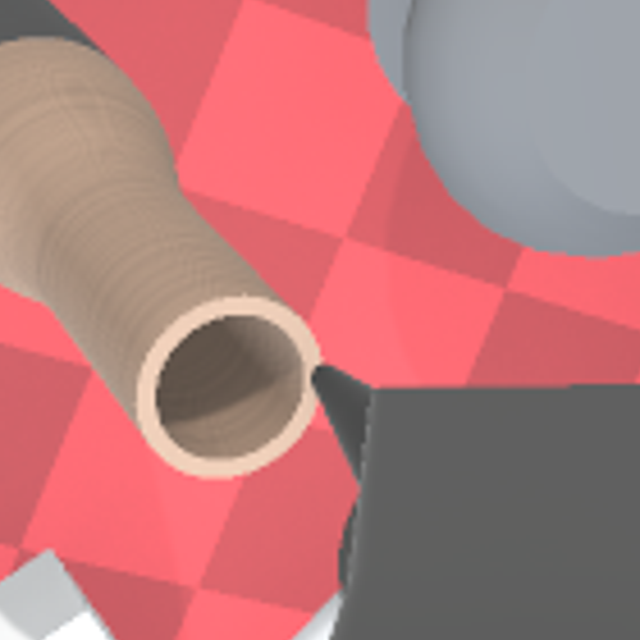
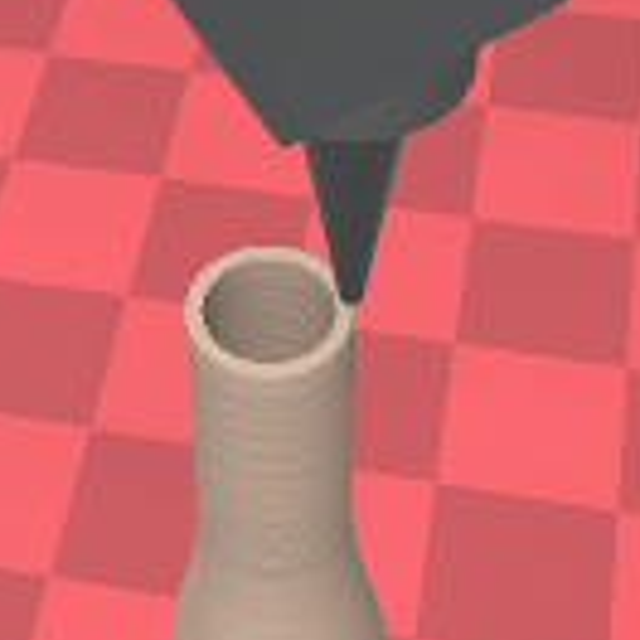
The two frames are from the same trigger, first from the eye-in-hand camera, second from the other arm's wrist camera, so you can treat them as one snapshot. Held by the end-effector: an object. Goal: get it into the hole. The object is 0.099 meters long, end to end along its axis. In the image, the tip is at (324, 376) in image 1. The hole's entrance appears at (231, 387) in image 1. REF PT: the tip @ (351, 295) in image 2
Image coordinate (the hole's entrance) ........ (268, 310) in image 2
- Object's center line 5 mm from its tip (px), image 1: (347, 401)
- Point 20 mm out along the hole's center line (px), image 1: (321, 495)
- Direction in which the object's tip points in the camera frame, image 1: [-0.42, -0.29, 0.86]
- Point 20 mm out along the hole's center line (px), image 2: (264, 153)
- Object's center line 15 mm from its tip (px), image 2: (351, 179)
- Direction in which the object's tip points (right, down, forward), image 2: [0.07, 0.79, 0.61]
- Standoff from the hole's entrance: 0.02 cm
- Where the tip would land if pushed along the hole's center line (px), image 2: (351, 296)
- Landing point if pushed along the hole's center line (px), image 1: (323, 376)
